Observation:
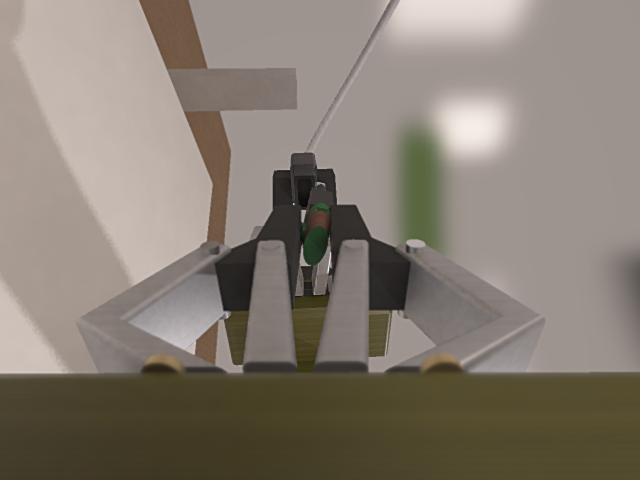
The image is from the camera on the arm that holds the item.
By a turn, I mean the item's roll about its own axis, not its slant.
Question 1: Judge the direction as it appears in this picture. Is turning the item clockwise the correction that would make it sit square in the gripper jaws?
no
